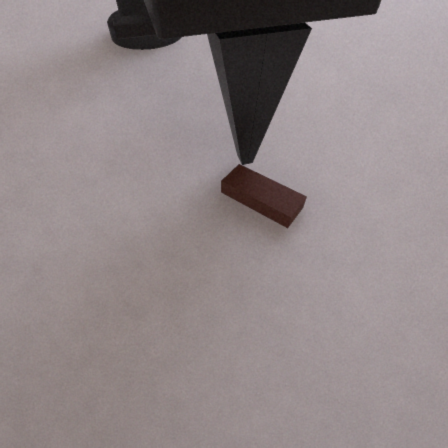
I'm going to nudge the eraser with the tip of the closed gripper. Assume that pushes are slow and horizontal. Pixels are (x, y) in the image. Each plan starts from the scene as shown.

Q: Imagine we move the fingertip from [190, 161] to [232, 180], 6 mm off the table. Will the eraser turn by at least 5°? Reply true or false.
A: false

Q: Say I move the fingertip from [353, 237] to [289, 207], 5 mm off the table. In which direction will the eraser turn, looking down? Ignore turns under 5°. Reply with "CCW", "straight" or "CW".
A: straight

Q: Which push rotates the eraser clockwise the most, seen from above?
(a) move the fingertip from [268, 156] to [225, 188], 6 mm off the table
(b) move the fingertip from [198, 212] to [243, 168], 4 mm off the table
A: (b)

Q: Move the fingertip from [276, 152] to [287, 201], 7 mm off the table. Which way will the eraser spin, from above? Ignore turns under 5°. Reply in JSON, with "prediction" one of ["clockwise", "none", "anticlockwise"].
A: {"prediction": "clockwise"}

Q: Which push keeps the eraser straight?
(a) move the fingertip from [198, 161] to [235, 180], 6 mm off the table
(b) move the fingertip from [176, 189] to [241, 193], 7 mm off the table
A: (a)

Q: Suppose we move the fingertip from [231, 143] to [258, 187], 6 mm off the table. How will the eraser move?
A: It slides, and turns counterclockwise by about 25° (seen from above).

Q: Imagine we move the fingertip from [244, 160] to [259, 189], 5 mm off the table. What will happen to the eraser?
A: It slides, and turns counterclockwise by about 25° (seen from above).

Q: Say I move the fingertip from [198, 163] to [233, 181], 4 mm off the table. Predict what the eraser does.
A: It slides along with almost no turn.

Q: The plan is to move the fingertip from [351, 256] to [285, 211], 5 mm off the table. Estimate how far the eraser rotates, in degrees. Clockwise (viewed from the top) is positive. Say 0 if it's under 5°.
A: 0

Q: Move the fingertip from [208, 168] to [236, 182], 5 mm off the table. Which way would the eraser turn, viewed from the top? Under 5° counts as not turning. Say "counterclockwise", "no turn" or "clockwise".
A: no turn

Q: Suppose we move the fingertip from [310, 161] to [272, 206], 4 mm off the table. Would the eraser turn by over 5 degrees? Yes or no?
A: Yes

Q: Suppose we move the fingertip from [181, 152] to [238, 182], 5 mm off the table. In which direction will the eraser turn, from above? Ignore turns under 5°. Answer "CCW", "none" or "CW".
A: none
